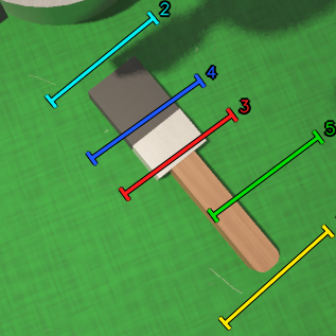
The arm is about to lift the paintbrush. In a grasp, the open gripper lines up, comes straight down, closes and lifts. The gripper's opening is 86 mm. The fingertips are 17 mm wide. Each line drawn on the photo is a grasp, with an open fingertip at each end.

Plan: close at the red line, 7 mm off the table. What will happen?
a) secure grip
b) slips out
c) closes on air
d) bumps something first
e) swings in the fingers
a
